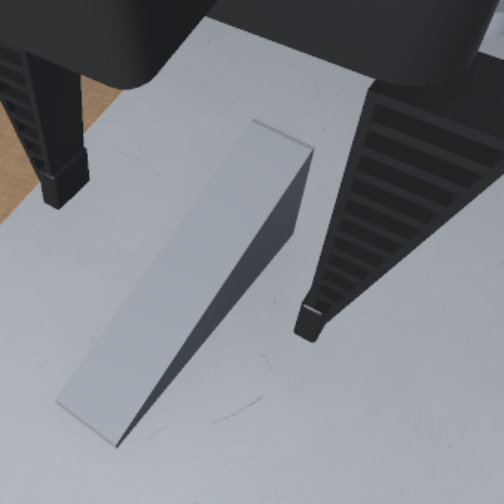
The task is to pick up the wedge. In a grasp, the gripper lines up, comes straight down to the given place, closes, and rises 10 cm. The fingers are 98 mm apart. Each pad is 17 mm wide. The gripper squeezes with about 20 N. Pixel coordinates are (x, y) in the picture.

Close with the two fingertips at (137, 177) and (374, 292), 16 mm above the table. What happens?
It's held firmly, and lifts cleanly.
